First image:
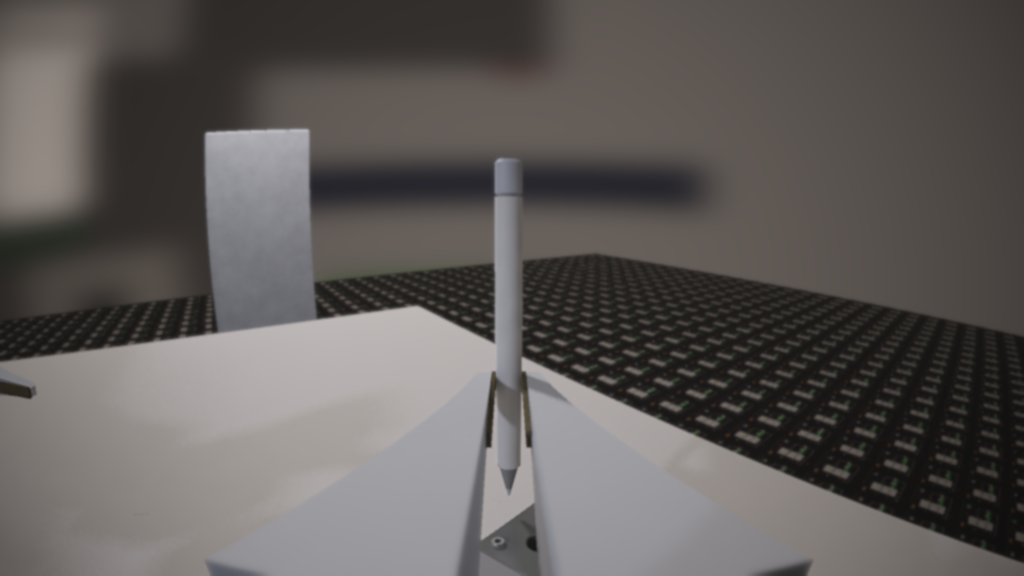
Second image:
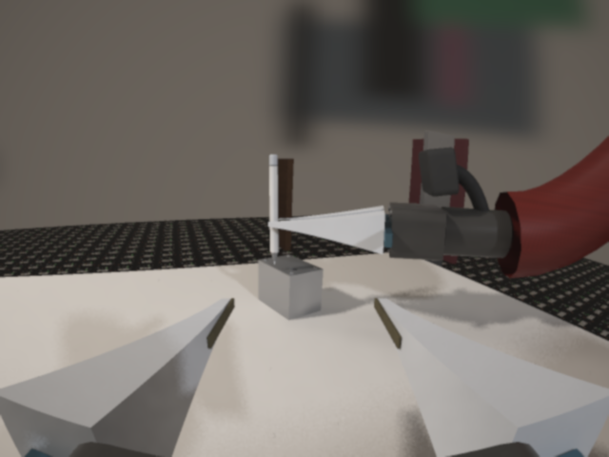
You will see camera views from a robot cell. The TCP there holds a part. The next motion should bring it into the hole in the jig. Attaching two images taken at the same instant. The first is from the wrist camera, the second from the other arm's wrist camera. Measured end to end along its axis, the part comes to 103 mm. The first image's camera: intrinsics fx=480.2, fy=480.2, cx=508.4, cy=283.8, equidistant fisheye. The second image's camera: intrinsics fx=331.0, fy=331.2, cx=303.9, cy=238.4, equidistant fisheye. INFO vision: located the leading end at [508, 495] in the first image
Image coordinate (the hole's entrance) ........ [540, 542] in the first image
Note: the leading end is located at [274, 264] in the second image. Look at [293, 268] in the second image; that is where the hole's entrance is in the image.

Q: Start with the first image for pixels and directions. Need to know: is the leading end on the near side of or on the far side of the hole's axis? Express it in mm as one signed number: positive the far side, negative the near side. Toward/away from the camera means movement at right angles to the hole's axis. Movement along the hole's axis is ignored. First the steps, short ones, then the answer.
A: The first image: leading end at [508, 495], hole at [540, 542]
The second image: leading end at [274, 264], hole at [293, 268]
Let g be the gap along the axis, d the offset away from the first image's camera, and s the offset to the right in the first image
s ≈ -10.0 mm
In the first image it looks 15.2 mm out along the axis: 0.74 g + 0.67 d + 0.03 s = 15.2
In the second image it looks -18.7 mm across the axis (right is positive): -0.96 d + 0.27 s = -18.7
Solving: g = 5.9 mm, d = 16.7 mm
Answer: 16.7
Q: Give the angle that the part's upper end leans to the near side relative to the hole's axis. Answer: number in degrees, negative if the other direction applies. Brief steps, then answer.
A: Leading end at [508, 495]
50 mm back along its center line: [508, 348]
If it were straight, that would be at [509, 350]
The difference has a component of 2.1 px to the far side
At about 1.15 px/mm, that's 2.1 / 1.15 = 1.8 mm
Its upper end leans asin(1.8 / 50) = 2° that way, so its leading end points to the near side
Answer: -2
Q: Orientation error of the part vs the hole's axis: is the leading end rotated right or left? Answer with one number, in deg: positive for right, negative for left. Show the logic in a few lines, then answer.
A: Leading end at [508, 495]
50 mm back along its center line: [508, 348]
If it were straight, that would be at [509, 350]
The difference has a component of 0.7 px left
At about 3.51 px/mm, that's 0.7 / 3.51 = 0.2 mm
Its upper end leans asin(0.2 / 50) = 0° that way
Answer: 0
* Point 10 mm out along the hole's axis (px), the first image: [541, 517]
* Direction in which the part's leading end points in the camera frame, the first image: [0.00, 0.99, 0.16]
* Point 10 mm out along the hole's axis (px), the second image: [294, 259]
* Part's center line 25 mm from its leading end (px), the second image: [274, 238]
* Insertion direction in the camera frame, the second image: [-0.04, 0.97, 0.23]
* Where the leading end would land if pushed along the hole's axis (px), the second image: [274, 269]
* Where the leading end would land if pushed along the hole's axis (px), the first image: [508, 509]
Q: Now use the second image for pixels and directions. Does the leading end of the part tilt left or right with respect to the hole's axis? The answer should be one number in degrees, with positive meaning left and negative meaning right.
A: -2
